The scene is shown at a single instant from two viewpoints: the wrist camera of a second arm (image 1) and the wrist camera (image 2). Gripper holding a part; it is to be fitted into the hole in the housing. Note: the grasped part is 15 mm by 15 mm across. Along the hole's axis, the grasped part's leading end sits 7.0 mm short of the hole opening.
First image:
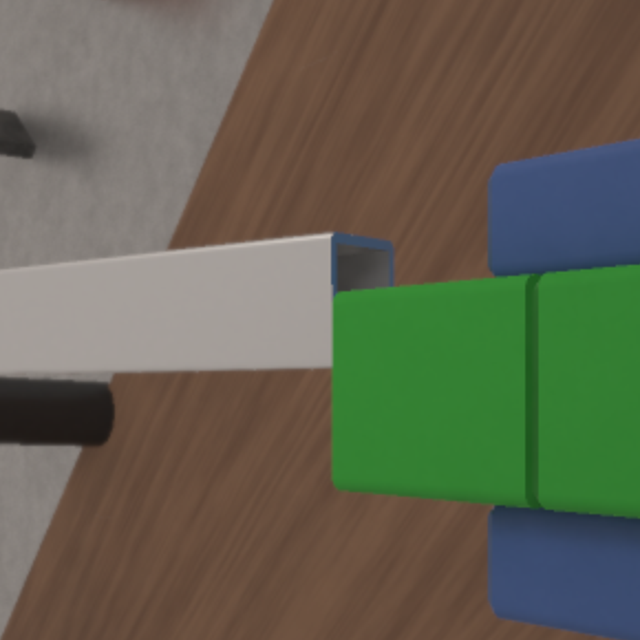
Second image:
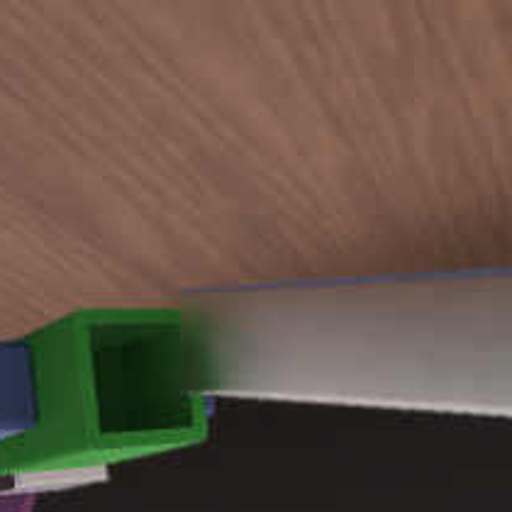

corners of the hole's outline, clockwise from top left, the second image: (87, 324), (181, 322), (194, 426), (100, 433)
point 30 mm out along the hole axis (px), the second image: (257, 336)
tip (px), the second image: (222, 341)
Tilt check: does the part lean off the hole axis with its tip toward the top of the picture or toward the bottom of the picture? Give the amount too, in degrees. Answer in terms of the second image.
up, 11 degrees
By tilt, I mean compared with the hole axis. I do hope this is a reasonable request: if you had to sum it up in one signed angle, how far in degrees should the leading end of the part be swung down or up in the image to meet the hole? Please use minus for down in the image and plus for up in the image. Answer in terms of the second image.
-11°
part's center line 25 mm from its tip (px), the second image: (328, 341)
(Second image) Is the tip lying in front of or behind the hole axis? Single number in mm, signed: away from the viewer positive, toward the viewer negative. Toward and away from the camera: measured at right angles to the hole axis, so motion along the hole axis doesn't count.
10.8
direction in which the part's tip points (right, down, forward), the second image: [-0.55, -0.03, 0.83]
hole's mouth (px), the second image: (142, 376)
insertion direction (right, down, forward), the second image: [-0.54, 0.17, 0.83]
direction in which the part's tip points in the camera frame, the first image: [0.73, 0.00, -0.69]
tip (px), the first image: (364, 302)
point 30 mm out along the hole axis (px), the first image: (200, 391)
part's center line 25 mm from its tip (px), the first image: (185, 313)
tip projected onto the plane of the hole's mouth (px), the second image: (197, 350)
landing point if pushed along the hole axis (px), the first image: (416, 298)
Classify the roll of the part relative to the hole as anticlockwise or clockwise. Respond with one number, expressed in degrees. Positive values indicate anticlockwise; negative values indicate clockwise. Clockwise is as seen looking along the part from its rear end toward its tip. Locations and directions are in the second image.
-1
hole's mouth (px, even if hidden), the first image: (395, 391)
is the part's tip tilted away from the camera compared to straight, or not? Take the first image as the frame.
yes
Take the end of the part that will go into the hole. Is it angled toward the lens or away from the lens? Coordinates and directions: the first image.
Away from the lens
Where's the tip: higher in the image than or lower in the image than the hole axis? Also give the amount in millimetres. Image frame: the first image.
higher, 10.0 mm
